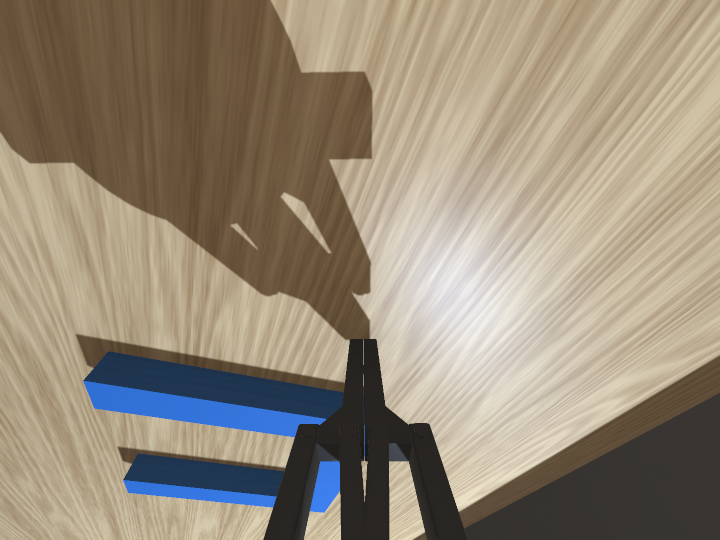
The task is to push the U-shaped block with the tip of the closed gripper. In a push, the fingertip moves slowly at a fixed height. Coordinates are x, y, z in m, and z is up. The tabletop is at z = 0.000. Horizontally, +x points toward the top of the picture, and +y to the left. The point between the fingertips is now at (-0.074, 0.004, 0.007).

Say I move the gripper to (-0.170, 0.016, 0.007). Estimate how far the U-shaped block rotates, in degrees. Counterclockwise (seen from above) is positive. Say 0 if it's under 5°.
-16

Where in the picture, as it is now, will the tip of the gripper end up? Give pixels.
(345, 441)
